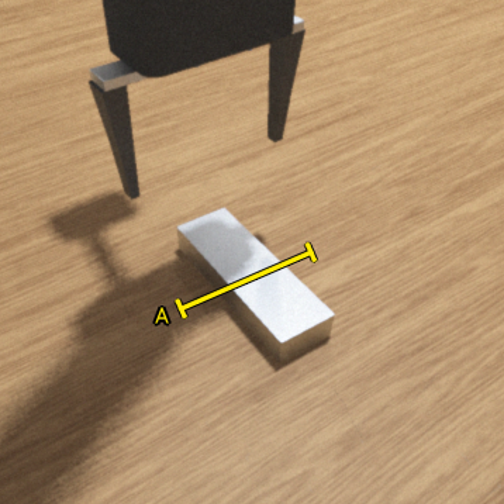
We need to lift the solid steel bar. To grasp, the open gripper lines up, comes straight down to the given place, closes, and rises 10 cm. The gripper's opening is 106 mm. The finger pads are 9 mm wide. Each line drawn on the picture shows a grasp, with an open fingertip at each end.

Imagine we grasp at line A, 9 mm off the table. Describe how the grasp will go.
It's held firmly, and lifts cleanly.
